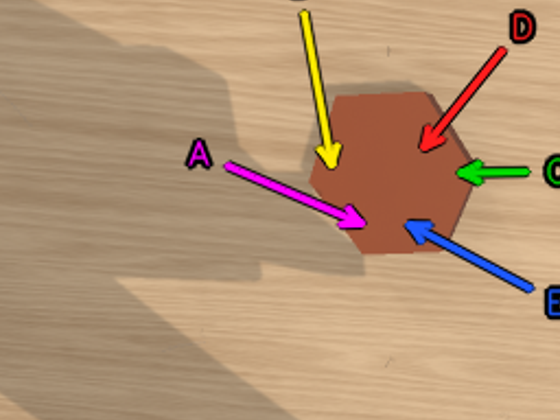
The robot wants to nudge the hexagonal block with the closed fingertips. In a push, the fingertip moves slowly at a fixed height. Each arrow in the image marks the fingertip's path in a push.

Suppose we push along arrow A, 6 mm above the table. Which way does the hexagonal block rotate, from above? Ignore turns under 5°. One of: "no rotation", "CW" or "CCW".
CCW
